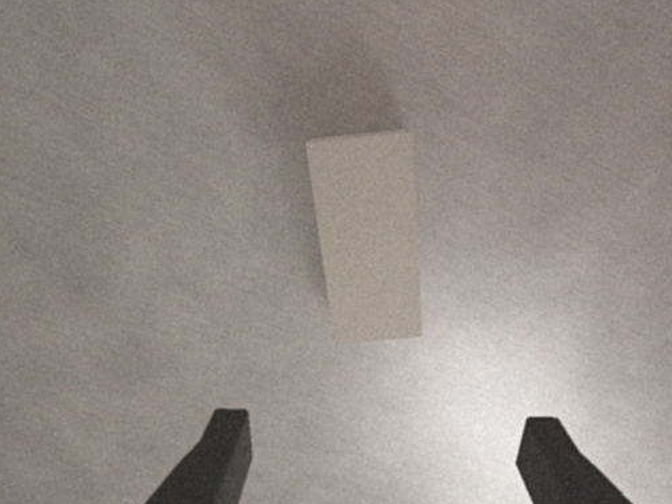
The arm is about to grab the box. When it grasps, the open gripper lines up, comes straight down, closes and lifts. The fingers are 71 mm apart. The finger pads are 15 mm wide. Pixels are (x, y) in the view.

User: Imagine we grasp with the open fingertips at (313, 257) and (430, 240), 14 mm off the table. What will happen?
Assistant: It's held firmly, and lifts cleanly.
